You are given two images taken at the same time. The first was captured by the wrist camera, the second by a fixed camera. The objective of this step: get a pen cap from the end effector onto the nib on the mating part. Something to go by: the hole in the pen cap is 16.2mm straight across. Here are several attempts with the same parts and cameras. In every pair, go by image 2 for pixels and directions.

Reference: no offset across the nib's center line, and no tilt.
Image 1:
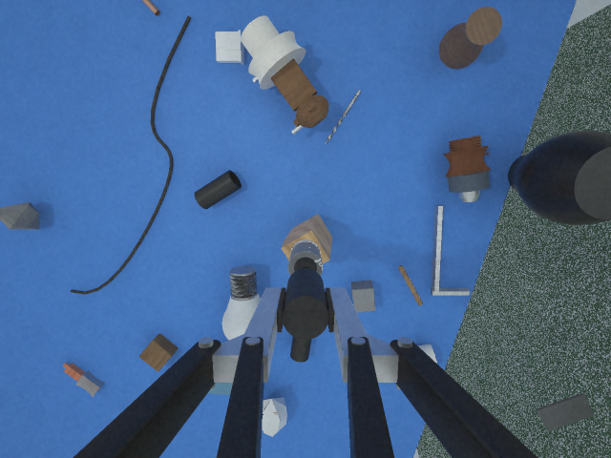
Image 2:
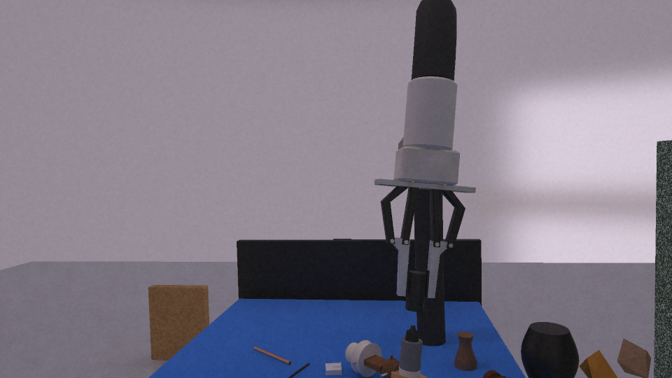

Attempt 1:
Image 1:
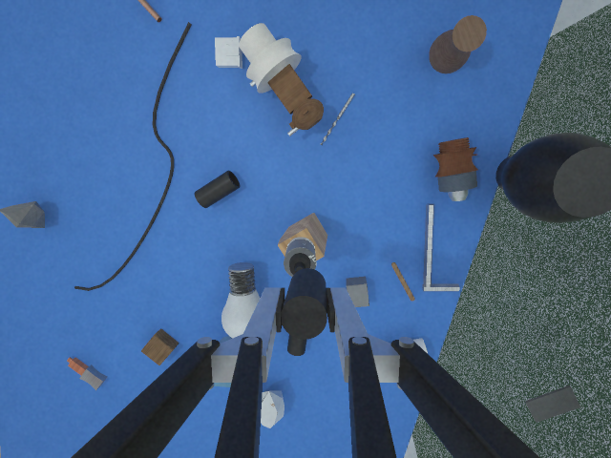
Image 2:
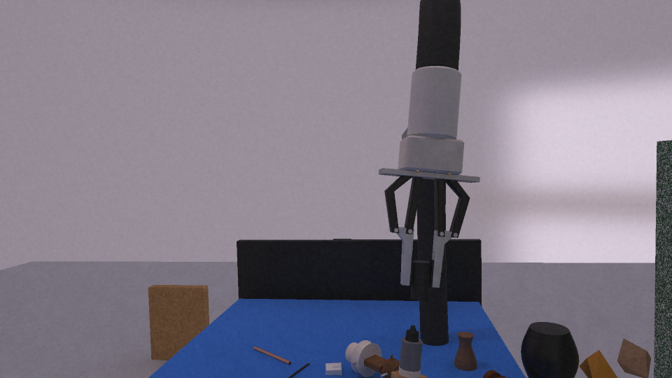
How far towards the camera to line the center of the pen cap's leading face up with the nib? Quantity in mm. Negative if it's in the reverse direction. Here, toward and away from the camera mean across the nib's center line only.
1.5
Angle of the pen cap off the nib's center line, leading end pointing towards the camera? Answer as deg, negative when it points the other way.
-1
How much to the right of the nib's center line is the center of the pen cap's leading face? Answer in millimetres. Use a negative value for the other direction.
5.0
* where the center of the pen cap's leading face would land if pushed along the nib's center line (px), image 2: (417, 325)
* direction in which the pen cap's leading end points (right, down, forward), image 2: [-0.03, 1.00, -0.02]
